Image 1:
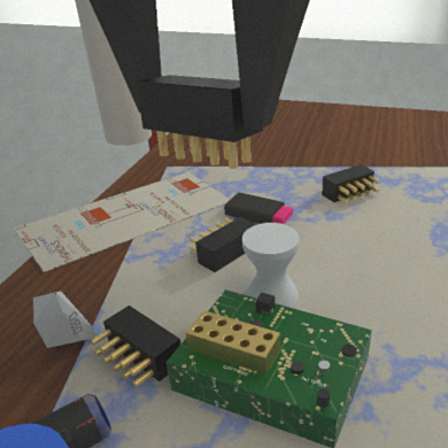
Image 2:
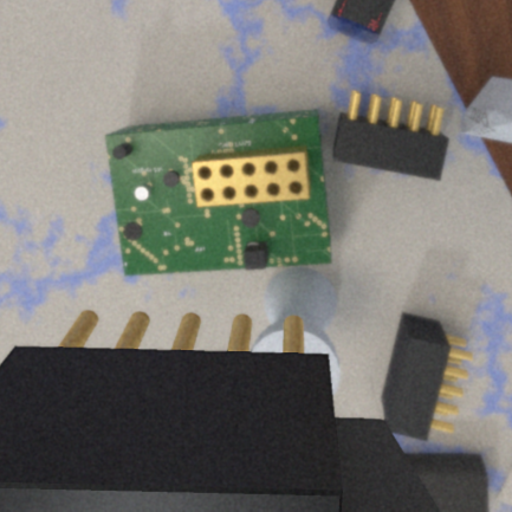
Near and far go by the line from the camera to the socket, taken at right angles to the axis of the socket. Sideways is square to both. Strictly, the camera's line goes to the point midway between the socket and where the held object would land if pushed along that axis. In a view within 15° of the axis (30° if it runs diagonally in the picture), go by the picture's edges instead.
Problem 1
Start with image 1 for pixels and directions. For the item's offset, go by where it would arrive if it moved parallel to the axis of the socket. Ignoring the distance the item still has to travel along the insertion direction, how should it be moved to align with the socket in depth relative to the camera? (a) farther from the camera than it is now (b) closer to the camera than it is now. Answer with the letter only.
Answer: b

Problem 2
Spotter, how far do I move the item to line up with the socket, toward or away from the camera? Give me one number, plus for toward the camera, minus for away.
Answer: +3 mm

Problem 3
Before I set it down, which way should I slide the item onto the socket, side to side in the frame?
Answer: Right

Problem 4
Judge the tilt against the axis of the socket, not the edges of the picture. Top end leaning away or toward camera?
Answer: away

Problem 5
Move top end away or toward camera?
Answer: toward

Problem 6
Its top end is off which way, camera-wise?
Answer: Away from the camera.
